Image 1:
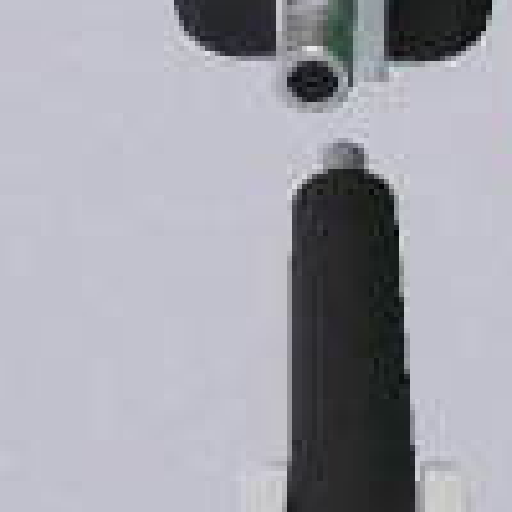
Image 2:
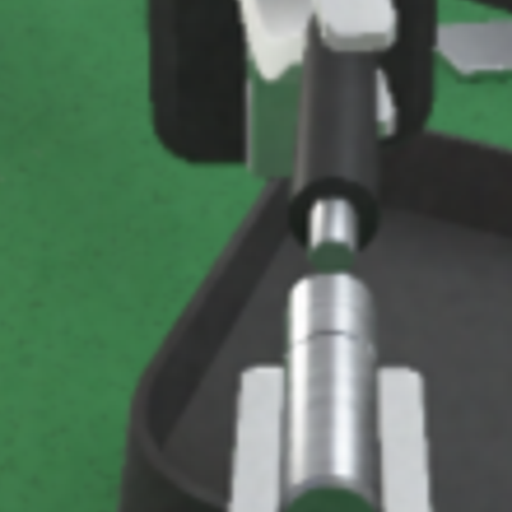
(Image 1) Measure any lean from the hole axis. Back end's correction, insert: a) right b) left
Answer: b
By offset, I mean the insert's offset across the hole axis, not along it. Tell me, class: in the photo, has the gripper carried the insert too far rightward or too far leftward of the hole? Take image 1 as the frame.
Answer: It has carried it too far rightward.
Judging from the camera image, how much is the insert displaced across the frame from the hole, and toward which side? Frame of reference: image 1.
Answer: 3.3 mm toward the right
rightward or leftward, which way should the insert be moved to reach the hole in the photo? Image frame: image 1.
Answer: leftward
